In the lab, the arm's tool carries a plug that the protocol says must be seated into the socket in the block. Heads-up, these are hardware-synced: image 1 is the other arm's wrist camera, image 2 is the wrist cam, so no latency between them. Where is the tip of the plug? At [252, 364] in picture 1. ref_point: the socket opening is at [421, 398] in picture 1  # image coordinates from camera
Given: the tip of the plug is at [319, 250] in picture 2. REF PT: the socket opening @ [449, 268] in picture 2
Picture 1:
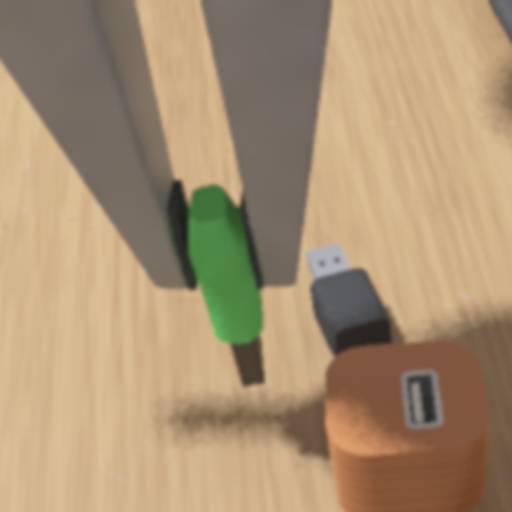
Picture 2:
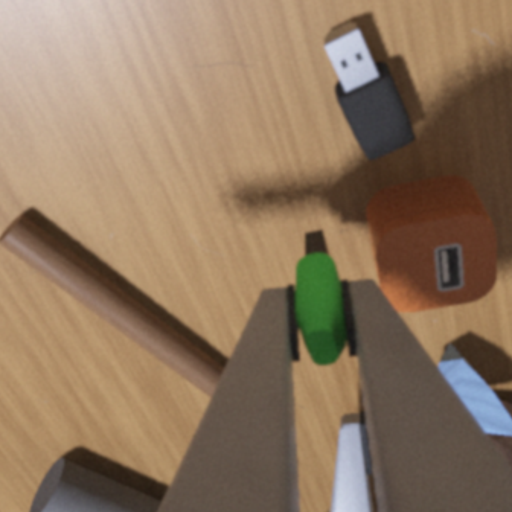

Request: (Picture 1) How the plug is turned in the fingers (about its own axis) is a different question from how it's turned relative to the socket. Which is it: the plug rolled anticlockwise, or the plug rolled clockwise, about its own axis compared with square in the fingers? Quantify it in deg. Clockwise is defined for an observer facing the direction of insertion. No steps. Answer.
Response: anticlockwise, 9 degrees
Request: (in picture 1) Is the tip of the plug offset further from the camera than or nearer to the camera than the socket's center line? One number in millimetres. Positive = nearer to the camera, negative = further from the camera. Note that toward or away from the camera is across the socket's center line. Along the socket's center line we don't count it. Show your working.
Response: Picture 1: tip at [252, 364], socket at [421, 398]
Picture 2: tip at [319, 250], socket at [449, 268]
Let g be the gap along the axis, d the offset away from picture 1's camera, and s the offset to the right in picture 1
s ≈ -30.3 mm
In picture 1 it looks 7.6 mm out along the axis: 0.69 g + 0.71 d + 0.09 s = 7.6
In picture 2 it looks -14.4 mm out along the axis: 0.62 g - 0.78 d + 0.12 s = -14.4
Solving: g = 0.4 mm, d = 14.1 mm
Answer: -14.1
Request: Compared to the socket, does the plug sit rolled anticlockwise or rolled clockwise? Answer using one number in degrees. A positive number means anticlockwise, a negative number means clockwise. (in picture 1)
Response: 3
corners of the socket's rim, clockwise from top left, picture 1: [406, 375], [431, 373], [438, 422], [411, 424]
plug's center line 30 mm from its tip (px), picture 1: [215, 229]
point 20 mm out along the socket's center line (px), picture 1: [419, 314]
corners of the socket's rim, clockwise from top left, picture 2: [438, 249], [457, 246], [460, 285], [441, 288]
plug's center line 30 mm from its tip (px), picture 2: [321, 331]
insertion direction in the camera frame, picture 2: [-0.02, -0.59, 0.81]
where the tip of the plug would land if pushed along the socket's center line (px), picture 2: [318, 249]
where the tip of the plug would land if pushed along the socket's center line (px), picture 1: [252, 365]
